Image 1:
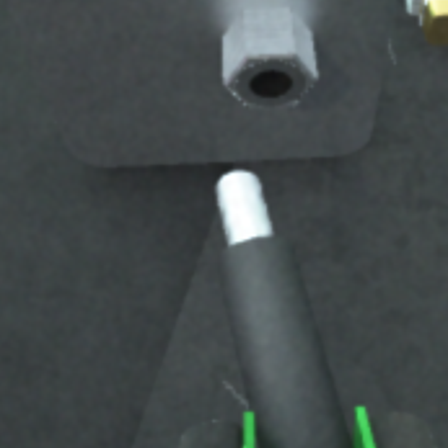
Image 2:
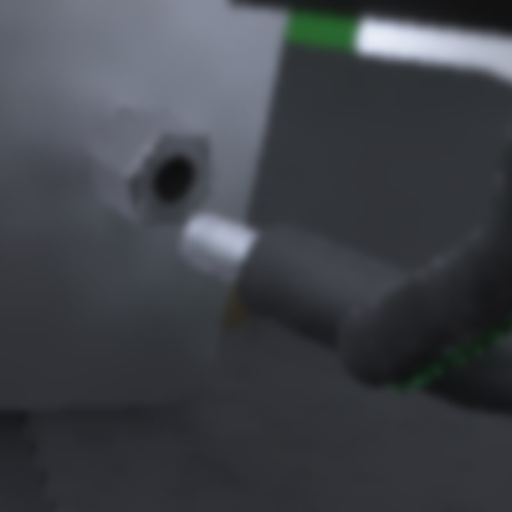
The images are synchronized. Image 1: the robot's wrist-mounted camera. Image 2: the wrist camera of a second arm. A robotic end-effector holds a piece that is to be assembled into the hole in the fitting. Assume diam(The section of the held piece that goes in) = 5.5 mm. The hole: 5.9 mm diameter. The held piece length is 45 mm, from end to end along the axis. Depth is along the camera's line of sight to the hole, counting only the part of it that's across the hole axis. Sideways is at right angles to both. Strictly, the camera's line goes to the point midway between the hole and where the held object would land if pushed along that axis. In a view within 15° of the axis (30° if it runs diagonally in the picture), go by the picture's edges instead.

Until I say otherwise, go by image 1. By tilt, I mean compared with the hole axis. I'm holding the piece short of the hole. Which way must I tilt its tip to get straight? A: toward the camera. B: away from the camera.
A
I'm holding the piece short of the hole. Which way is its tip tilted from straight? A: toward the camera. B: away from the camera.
B
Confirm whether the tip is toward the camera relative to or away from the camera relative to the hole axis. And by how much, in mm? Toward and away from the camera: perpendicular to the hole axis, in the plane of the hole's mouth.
away, 2.3 mm
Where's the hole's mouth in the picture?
(270, 84)
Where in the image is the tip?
(235, 180)
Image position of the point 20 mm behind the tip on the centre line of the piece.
(272, 324)
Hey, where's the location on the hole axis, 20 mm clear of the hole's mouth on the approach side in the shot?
(280, 212)
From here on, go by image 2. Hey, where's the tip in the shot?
(196, 237)
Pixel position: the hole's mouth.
(174, 179)
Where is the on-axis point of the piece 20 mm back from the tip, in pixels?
(335, 297)
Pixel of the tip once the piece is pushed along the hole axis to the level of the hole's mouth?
(131, 197)
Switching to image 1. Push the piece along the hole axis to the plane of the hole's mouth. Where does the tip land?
(233, 96)
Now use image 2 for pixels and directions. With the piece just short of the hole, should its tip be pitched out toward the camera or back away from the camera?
Back away from the camera
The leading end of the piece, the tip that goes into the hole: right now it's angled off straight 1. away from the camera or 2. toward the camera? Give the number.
2
